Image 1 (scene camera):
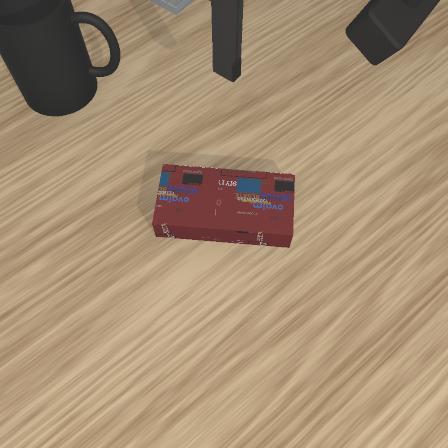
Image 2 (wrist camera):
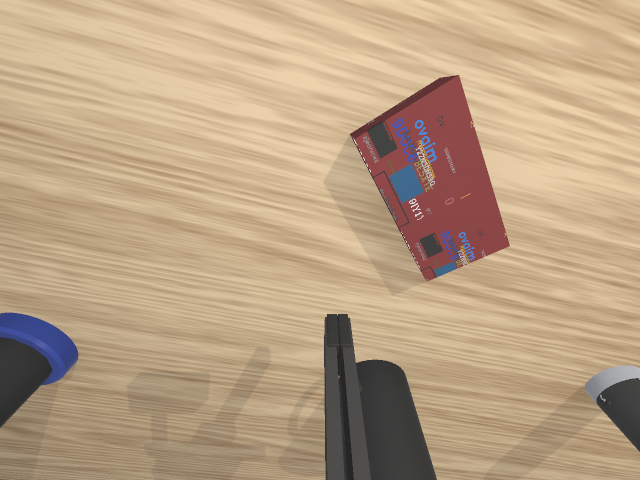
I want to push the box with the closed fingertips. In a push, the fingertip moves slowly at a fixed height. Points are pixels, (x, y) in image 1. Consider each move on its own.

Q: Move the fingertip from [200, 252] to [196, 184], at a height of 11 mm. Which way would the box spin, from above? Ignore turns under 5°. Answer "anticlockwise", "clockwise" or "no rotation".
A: clockwise

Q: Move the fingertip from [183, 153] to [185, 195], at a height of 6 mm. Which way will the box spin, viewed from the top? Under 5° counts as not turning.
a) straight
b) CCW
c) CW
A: b

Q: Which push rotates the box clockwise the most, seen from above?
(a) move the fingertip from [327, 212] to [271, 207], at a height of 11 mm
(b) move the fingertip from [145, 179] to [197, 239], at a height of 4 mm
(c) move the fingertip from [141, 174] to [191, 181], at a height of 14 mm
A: (c)
